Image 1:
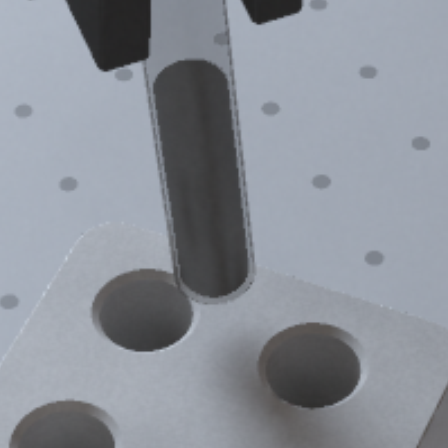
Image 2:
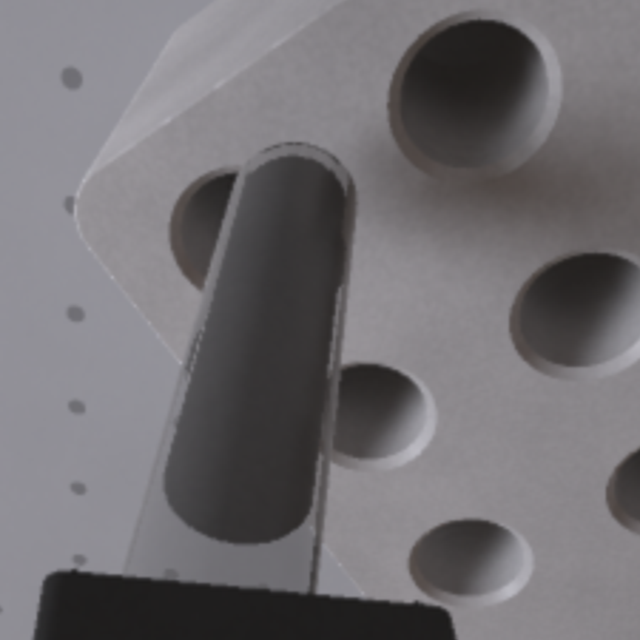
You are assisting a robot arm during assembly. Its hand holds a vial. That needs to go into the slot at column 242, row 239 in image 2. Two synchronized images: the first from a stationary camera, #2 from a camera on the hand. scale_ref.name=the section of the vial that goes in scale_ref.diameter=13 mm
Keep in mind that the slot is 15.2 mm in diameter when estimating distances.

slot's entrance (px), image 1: (145, 310)
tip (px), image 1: (215, 275)
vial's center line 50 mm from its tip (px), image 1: (187, 65)
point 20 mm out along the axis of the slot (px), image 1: (139, 230)
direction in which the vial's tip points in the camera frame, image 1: [0.05, 0.61, 0.79]
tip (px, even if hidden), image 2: (295, 199)
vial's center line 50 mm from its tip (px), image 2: (228, 536)
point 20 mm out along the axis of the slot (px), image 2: (217, 325)
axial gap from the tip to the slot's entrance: 10 mm
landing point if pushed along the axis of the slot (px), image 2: (303, 163)
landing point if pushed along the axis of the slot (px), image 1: (217, 313)
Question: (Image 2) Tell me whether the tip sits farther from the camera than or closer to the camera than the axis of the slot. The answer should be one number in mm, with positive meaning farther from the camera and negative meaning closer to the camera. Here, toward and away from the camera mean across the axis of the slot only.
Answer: -11
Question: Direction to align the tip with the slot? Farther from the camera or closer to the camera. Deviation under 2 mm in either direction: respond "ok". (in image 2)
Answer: farther
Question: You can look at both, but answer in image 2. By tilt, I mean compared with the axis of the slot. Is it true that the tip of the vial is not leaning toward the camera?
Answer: No
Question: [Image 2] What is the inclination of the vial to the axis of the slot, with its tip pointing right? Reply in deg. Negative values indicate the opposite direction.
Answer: -0.9
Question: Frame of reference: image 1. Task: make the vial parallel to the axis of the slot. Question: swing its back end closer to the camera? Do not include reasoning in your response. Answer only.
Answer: no
